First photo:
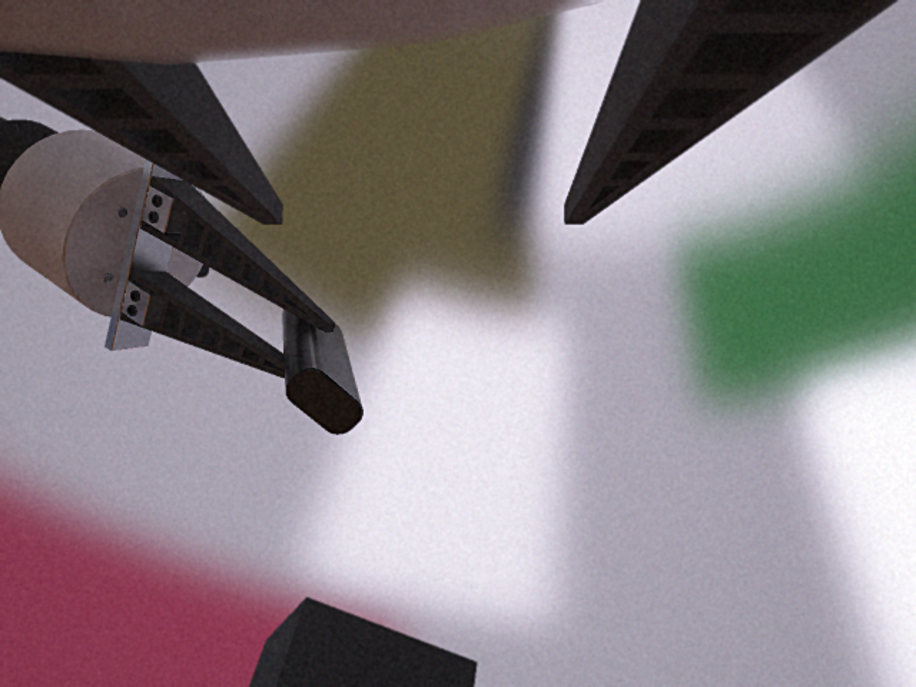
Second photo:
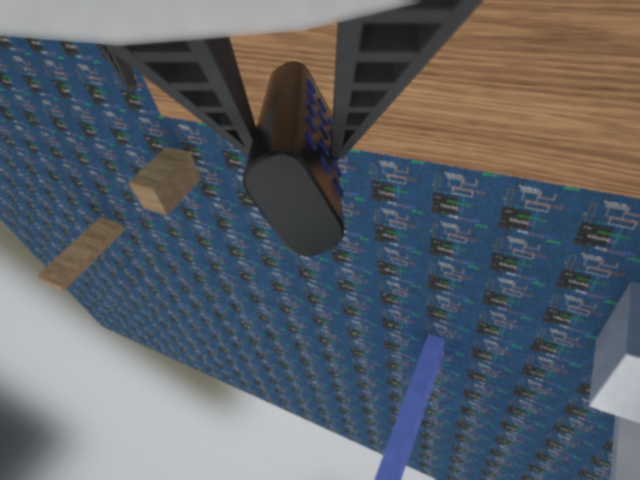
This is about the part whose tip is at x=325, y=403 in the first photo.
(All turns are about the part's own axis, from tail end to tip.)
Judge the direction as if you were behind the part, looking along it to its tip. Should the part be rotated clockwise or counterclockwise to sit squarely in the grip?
clockwise
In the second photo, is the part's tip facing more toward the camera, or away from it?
away
